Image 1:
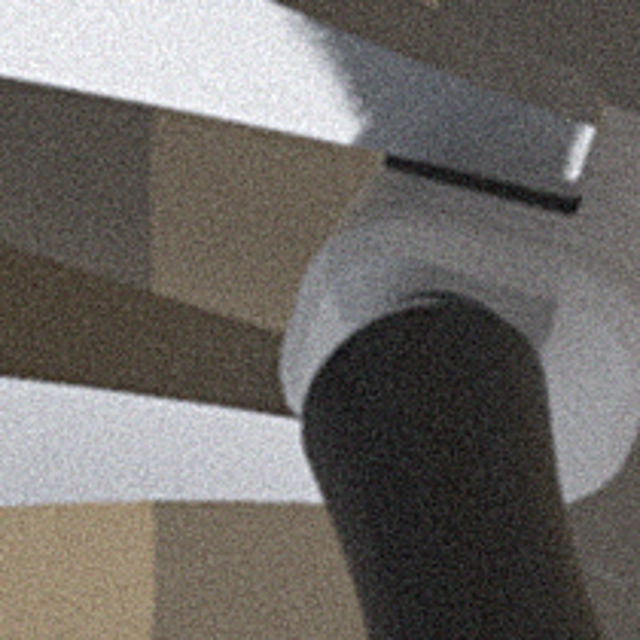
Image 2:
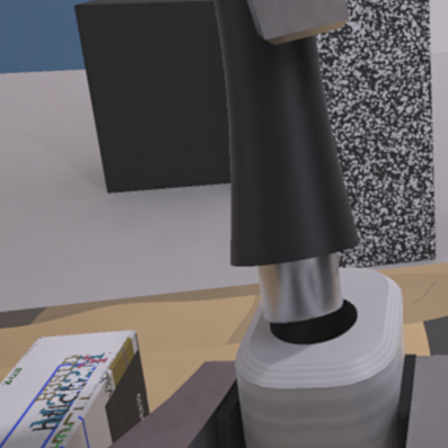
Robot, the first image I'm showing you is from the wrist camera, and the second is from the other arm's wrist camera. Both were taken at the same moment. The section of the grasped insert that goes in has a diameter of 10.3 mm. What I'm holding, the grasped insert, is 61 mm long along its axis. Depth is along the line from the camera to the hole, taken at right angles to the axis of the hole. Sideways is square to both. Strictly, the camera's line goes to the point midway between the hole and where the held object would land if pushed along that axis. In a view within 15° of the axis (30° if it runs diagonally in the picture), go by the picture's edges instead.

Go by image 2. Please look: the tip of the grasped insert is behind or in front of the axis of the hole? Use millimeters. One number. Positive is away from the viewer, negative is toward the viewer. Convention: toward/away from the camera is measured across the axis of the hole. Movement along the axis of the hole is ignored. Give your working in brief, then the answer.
Image 2: tip at (304, 311), hole at (314, 318)
Image 1: tip at (413, 359), hole at (441, 360)
Let g be the gap along the axis, d the offset away from image 2's camera, and s the offset to the right in image 2
s ≈ -1.2 mm
In image 2 it looks 1.1 mm out along the axis: 0.85 g + 0.53 d = 1.1
In image 1 it looks -1.8 mm across the axis (right is positive): 0.95 d + 0.32 s = -1.8
Solving: g = 2.2 mm, d = -1.5 mm
Answer: -1.5
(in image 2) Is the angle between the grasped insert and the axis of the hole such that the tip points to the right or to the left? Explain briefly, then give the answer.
Tip at (304, 311)
30 mm back along its center line: (275, 86)
If it were straight, that would be at (283, 89)
The difference has a component of 9.1 px to the left
At about 8.25 px/mm, that's 9.1 / 8.25 = 1.1 mm
Its tail end leans asin(1.1 / 30) = 2° that way, so its tip points to the right
Answer: right
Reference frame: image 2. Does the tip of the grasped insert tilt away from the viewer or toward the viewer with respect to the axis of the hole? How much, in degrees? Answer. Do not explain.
20 deg toward
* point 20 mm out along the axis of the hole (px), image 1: (369, 518)
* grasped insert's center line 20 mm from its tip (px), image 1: (452, 509)
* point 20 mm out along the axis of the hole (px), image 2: (302, 180)
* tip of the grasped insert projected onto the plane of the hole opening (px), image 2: (305, 326)
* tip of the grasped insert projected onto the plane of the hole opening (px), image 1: (421, 344)
